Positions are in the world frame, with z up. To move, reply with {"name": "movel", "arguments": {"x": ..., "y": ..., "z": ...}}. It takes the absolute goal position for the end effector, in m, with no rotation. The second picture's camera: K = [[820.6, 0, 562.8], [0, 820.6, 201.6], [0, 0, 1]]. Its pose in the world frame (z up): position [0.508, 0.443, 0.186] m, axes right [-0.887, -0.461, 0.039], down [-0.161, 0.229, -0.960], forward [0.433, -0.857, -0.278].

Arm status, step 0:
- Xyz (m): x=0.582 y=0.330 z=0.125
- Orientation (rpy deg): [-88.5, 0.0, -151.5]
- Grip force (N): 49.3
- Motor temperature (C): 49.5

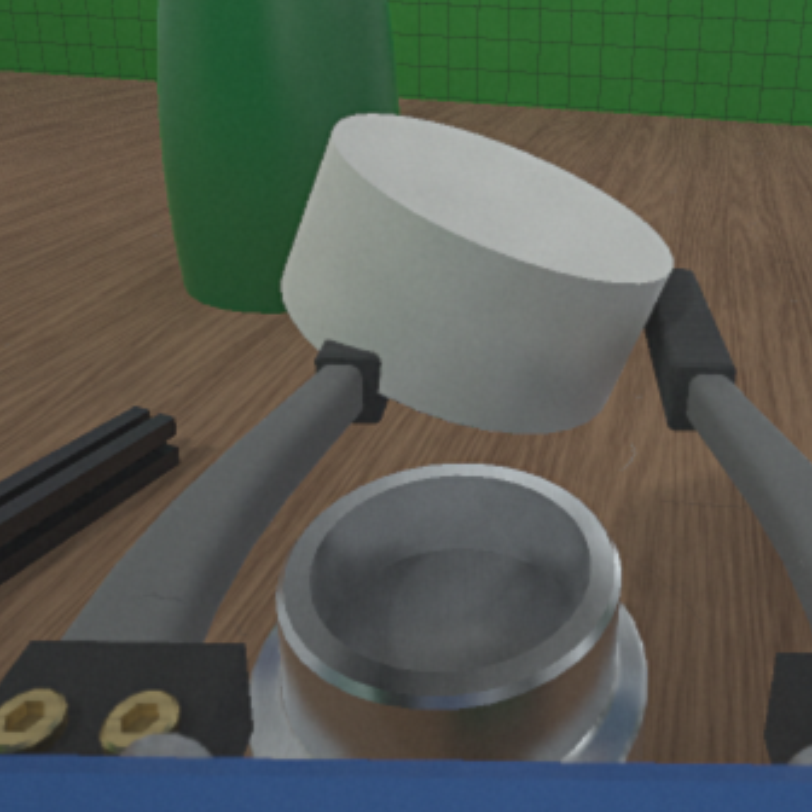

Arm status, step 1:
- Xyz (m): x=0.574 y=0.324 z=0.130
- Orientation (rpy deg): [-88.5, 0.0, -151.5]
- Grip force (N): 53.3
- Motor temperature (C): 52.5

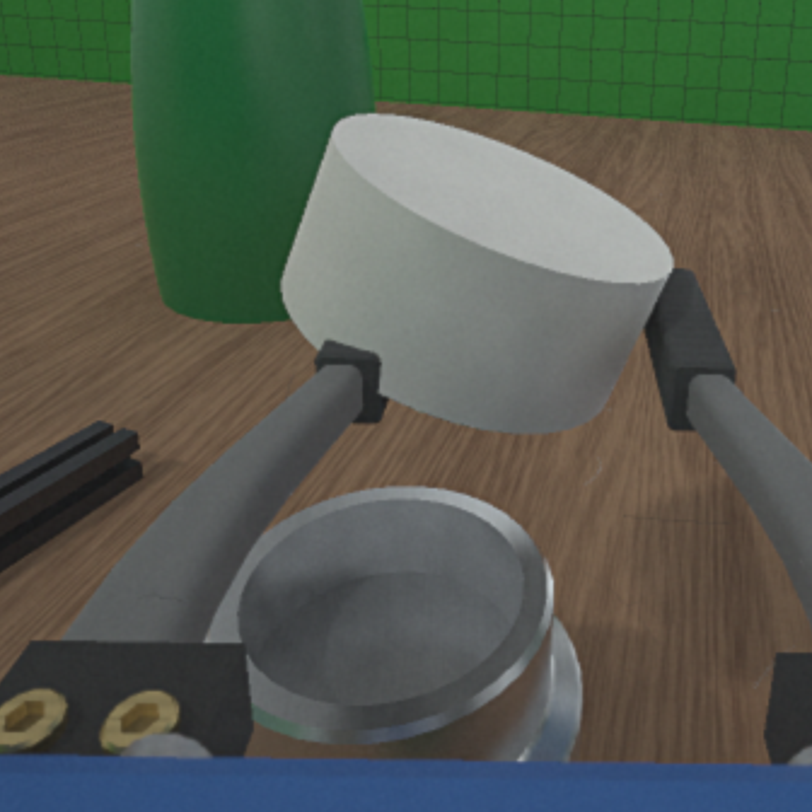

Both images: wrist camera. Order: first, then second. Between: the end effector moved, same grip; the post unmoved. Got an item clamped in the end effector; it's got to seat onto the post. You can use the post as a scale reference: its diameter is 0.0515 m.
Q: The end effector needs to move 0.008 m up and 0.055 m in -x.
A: {"name": "movel", "arguments": {"x": 0.519, "y": 0.324, "z": 0.138}}
